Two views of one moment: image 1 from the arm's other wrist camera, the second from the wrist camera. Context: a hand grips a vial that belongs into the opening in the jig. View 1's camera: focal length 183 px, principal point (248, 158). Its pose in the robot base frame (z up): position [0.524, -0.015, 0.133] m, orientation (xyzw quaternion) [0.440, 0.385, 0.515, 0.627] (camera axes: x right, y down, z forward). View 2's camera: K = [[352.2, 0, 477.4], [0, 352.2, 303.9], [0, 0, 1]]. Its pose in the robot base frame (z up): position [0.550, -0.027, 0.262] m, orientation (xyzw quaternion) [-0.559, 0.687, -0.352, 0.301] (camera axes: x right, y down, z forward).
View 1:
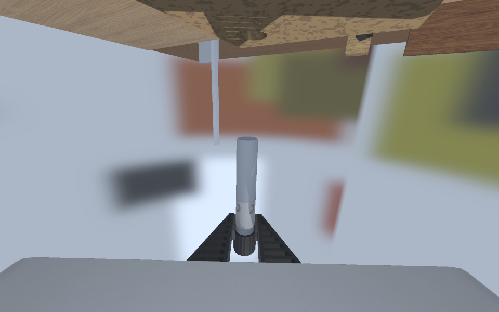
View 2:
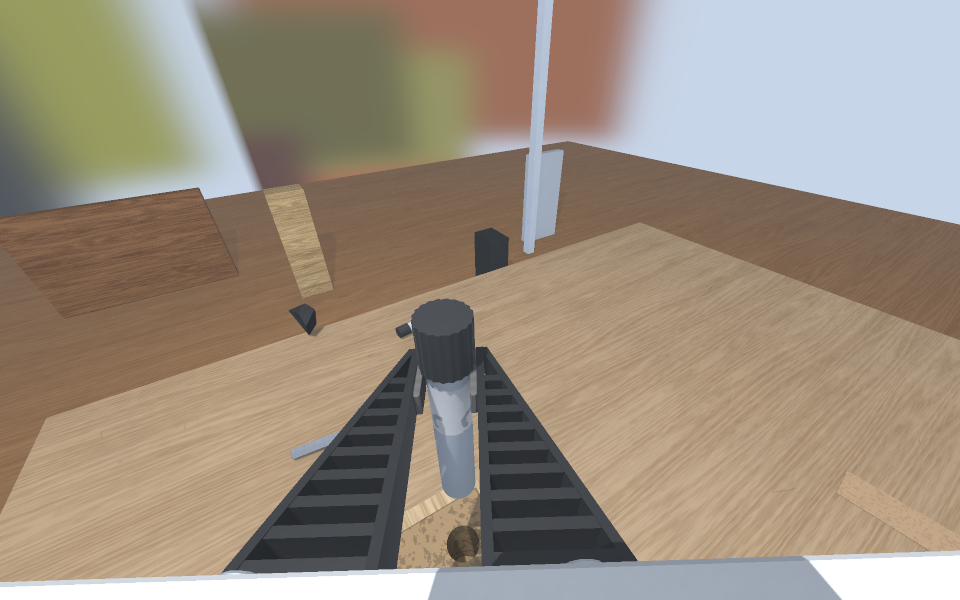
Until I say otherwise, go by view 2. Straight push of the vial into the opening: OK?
Yes. It's lined up and straight, so push it straight in.

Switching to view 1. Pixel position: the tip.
(247, 138)

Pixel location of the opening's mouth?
(251, 35)

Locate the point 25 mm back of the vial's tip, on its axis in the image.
(246, 185)

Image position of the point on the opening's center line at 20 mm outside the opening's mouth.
(249, 88)

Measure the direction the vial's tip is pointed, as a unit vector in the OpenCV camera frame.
[0.03, -0.95, -0.32]

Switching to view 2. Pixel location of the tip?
(458, 483)

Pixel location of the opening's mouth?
(463, 543)

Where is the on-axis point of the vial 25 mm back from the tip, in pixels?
(454, 435)

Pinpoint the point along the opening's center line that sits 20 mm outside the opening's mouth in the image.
(460, 518)

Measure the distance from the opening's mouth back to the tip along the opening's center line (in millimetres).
43

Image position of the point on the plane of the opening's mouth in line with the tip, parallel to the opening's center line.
(464, 542)

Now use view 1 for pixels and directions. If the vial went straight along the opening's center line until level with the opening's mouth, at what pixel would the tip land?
(250, 35)
